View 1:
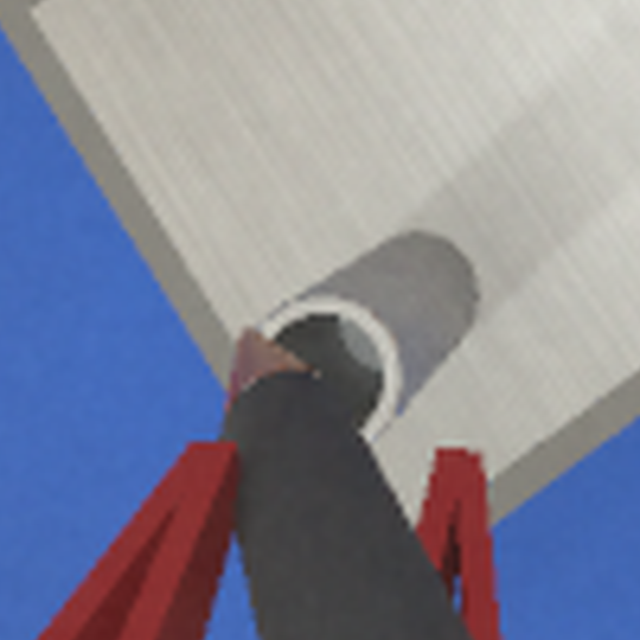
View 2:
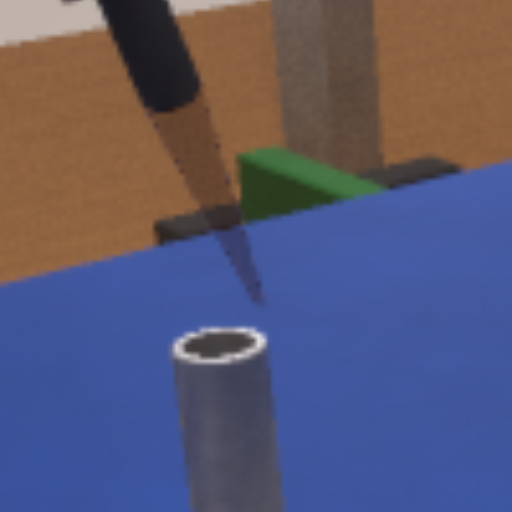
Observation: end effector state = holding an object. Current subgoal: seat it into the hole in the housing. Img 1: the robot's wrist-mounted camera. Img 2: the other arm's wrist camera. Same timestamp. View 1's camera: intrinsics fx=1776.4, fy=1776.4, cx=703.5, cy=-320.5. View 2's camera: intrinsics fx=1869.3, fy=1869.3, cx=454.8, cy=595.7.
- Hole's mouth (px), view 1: [320, 379]
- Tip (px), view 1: [248, 337]
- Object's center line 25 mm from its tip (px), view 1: [269, 392]
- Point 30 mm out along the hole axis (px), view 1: [243, 446]
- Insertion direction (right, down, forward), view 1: [0.01, 0.19, 0.98]
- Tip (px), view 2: [259, 301]
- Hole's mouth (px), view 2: [219, 344]
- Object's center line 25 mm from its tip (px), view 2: [208, 180]
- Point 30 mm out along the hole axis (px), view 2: [200, 178]
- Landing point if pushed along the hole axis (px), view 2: [263, 340]
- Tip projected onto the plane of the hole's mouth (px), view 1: [267, 325]
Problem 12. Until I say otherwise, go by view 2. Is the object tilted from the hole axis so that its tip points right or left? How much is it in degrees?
15 degrees right
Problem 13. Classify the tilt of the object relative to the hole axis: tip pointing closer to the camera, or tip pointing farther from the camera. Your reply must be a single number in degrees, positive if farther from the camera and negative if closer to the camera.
11
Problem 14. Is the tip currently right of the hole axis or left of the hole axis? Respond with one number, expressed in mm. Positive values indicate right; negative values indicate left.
7.9
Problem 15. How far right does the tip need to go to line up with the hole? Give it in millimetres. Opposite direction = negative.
-7.9
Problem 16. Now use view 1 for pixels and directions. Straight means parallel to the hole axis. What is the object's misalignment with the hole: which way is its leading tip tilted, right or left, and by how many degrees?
Left, 19 degrees
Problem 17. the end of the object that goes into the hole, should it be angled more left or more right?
right
